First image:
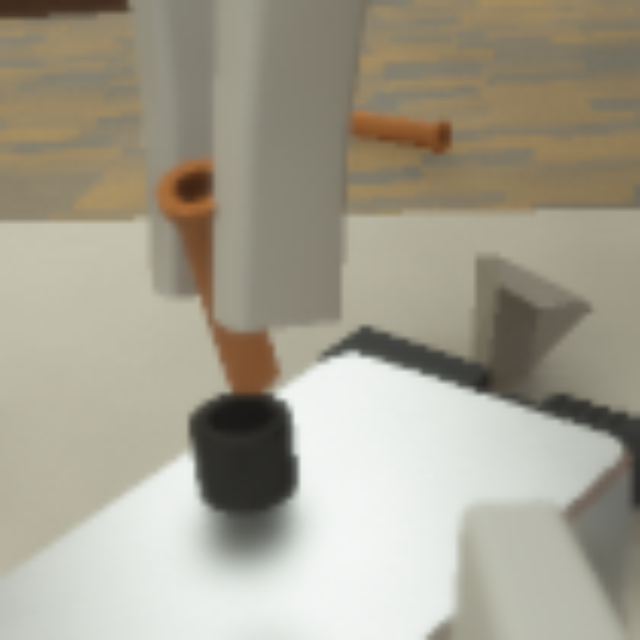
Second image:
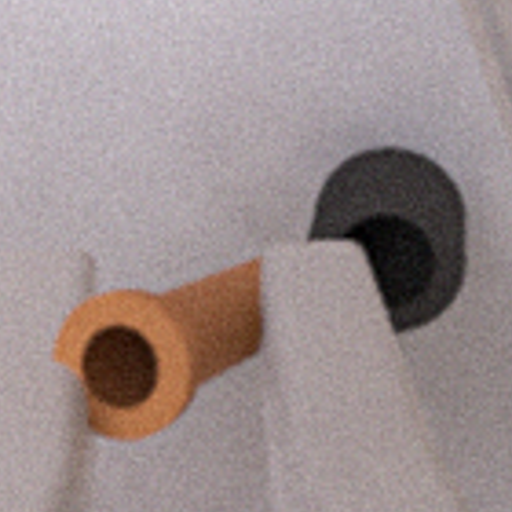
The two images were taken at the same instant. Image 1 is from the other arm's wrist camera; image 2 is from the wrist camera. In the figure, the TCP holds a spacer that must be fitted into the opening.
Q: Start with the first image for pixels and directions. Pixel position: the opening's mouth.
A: [240, 416]
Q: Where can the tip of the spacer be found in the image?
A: [253, 374]
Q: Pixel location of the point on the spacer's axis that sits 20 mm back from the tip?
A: [219, 264]
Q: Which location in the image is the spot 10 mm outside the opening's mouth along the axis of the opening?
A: [233, 353]
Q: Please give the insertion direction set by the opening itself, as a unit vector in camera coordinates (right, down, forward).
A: [0.09, 0.85, 0.53]
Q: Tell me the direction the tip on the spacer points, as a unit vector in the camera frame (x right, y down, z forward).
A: [0.19, 0.63, 0.75]
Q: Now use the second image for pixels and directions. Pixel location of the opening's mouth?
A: [385, 262]
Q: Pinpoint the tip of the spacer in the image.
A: [280, 293]
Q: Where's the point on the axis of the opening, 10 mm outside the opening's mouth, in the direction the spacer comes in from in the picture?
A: [380, 306]
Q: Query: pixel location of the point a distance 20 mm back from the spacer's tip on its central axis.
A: [192, 333]
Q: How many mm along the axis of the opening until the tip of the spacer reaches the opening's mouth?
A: 10.9 mm
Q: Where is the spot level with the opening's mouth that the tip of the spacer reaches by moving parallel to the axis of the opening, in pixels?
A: [293, 246]
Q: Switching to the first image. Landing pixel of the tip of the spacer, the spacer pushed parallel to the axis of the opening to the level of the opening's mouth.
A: [260, 445]
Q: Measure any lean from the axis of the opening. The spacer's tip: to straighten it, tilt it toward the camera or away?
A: Toward, by 17.2°.
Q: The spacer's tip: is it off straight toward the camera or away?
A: Away, by 17.2°.
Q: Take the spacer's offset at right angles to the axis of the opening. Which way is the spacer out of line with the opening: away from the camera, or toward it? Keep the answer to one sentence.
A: It is out of line toward the camera.
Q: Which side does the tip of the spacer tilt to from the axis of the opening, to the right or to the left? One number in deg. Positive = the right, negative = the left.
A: 7.5
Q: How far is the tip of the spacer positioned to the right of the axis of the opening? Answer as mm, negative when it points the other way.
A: 2.4
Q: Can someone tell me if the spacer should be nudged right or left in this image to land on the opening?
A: It should be nudged left.
